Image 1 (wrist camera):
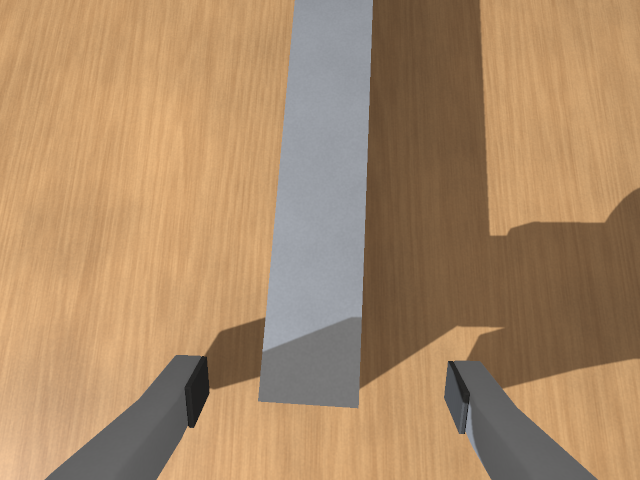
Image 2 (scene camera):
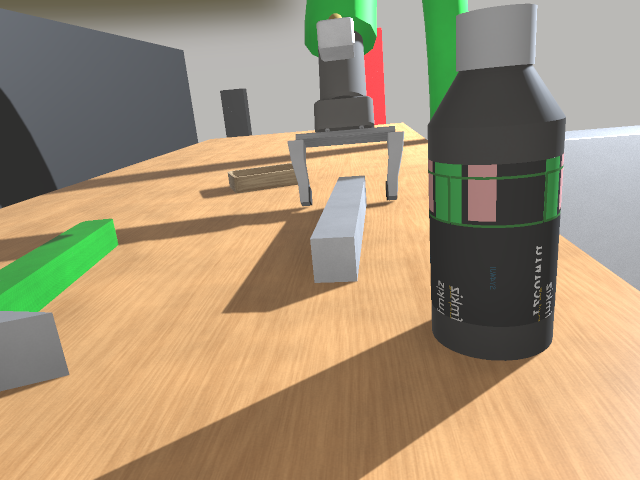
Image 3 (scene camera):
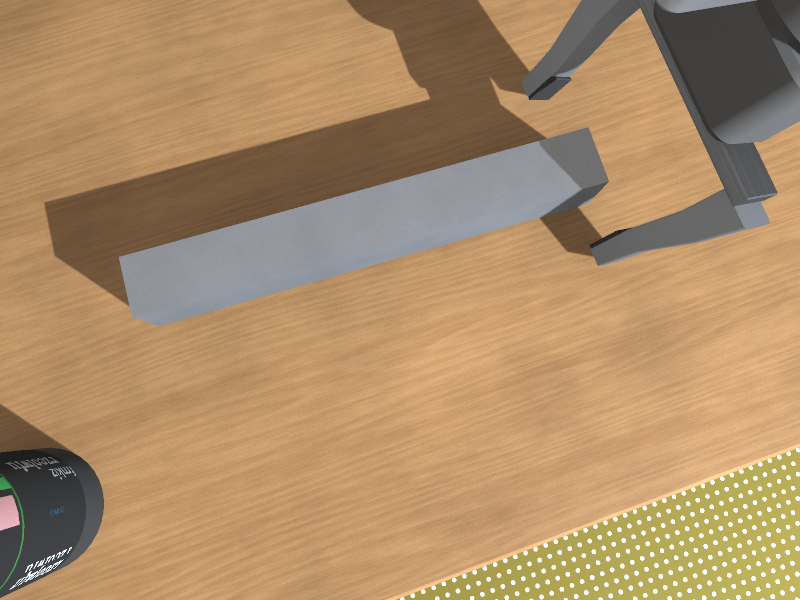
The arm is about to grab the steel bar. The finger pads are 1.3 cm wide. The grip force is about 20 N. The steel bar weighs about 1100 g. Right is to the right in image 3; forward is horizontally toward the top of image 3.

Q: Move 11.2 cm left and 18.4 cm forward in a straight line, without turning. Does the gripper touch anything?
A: Yes
